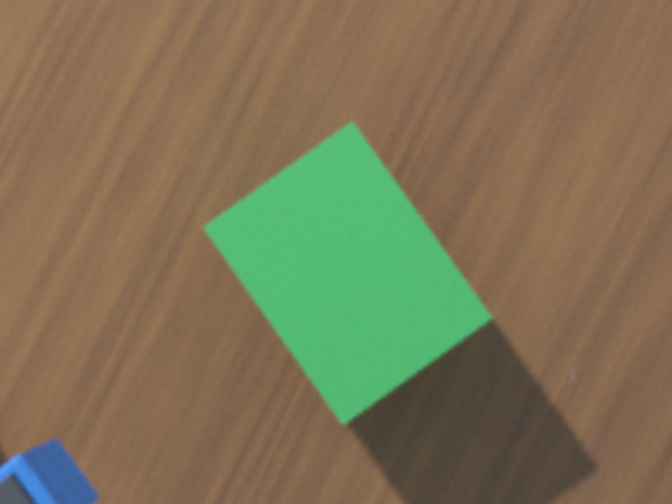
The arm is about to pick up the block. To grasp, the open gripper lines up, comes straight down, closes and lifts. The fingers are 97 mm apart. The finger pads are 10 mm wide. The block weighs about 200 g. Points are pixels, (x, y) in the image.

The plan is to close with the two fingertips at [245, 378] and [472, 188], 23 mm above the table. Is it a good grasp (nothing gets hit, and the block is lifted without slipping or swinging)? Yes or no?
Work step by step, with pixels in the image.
Way in: clear.
The fingers overlap it by 28 mm from their tips.
Width at the pads: 58 mm
Once gripped, the pads press on it about 5° from head-on.
Weight: about 200 g
Center of mass: [351, 272], 4 mm horizontally from the middle of where it's gripped
The pads can hold that.
Answer: Yes
